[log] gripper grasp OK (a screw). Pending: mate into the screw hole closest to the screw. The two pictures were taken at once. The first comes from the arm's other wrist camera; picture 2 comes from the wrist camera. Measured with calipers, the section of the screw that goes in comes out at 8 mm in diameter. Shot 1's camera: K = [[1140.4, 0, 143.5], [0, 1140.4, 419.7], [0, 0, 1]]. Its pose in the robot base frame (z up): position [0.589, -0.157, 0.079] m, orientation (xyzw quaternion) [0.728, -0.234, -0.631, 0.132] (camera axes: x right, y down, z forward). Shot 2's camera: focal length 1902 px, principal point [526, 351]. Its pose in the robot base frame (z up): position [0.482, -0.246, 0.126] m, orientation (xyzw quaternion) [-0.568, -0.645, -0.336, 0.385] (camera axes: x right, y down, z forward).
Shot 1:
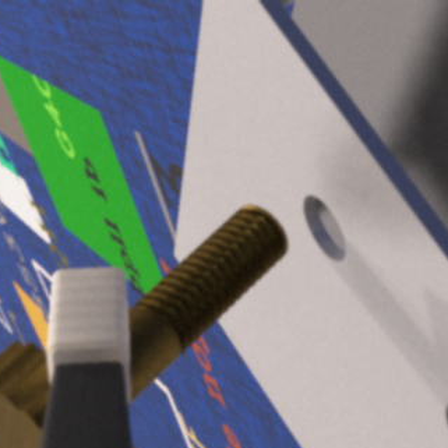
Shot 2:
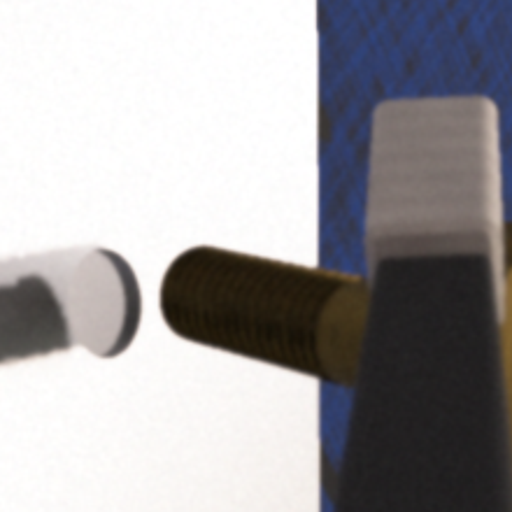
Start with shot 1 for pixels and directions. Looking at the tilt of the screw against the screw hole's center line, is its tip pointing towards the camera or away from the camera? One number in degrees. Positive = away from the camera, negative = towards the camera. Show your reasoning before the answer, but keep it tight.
If it were straight, the screw would be seen about 71° from end-on
It's seen about 56° from end-on
Its tail end leans 71 - 56 = 15° towards the camera, so its tip points away from the camera
Answer: 15
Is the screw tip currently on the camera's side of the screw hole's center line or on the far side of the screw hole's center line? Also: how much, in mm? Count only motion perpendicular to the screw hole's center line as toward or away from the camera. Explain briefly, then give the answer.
Shot 1: tip at [263, 230], screw hole at [324, 228]
Shot 2: tip at [198, 292], screw hole at [106, 303]
Let g be the gap along the axis, d the offset away from shot 1's camera, and s the offset downward in shot 1
s ≈ -3.2 mm
In shot 1 it looks 6.3 mm out along the axis: 0.93 g + 0.38 d = 6.3
In shot 2 it looks -0.7 mm across the axis (down is positive): -0.94 d - 0.35 s = -0.7
Solving: g = 6.0 mm, d = 1.9 mm
Answer: Far side, 1.9 mm
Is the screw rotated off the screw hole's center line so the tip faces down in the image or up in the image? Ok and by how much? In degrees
Up, 12°
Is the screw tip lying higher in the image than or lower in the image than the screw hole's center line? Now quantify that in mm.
Higher, 3.2 mm
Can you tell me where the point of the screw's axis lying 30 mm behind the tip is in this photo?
[91, 391]
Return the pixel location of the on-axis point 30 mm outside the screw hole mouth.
[104, 350]
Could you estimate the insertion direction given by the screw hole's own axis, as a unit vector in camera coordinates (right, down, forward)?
[0.86, -0.49, 0.17]
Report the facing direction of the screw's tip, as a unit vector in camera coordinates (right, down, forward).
[0.66, -0.64, 0.39]
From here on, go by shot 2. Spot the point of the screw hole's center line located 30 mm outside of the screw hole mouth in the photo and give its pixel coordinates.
[440, 296]
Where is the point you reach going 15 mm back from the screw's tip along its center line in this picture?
[319, 323]
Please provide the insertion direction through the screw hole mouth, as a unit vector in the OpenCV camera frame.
[-0.88, 0.00, 0.48]
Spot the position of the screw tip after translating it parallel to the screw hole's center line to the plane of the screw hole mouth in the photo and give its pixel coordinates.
[137, 294]
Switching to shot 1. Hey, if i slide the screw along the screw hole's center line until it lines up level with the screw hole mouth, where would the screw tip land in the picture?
[306, 207]
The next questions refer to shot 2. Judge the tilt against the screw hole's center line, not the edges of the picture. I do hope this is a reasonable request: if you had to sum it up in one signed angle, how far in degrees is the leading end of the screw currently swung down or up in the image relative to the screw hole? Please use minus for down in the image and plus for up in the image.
+9°
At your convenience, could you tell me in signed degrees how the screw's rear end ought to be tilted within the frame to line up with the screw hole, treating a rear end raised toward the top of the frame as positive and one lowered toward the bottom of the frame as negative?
+9°
